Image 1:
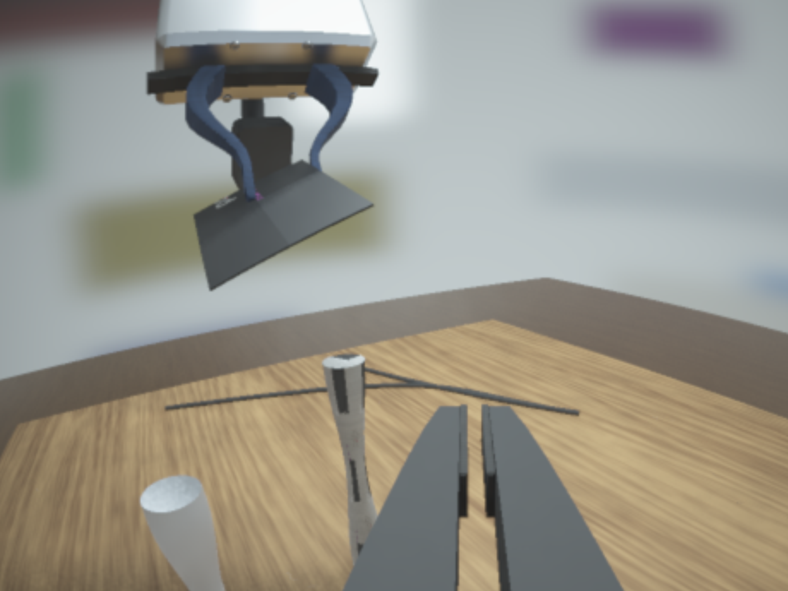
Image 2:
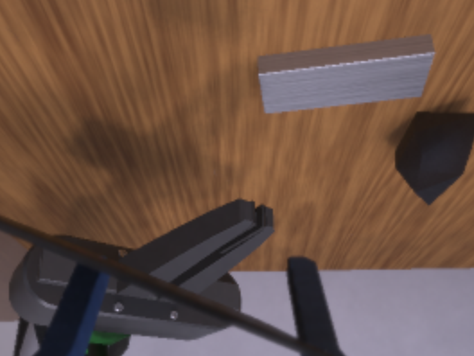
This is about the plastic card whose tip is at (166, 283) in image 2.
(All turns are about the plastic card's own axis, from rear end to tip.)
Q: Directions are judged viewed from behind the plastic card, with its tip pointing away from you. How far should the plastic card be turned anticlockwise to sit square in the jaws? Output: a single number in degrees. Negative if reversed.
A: 22
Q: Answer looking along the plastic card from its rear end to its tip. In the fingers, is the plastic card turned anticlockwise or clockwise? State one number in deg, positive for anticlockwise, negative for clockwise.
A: -22
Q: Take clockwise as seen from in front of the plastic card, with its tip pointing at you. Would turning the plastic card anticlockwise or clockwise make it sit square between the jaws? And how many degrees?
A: Clockwise, 22°
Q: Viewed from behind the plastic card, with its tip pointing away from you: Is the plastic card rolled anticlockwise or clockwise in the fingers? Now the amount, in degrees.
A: Clockwise, 22°
